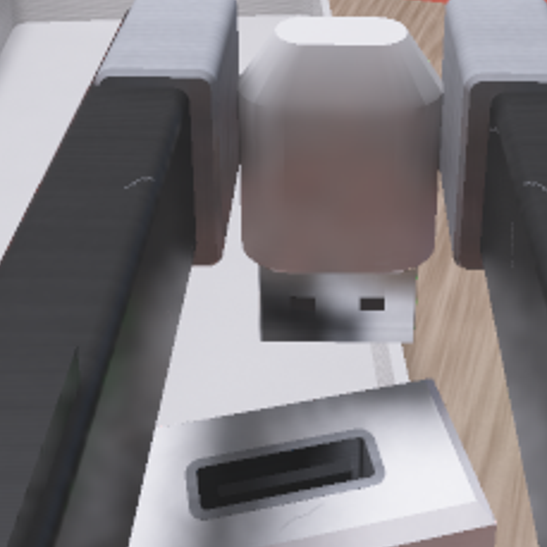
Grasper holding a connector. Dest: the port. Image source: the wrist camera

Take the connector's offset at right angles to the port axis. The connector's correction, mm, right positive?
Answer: -6 mm
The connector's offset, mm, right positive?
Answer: 6 mm
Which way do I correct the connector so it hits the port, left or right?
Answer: left
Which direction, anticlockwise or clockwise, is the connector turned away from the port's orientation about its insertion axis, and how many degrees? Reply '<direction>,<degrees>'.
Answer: clockwise,14
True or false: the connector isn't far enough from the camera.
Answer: False
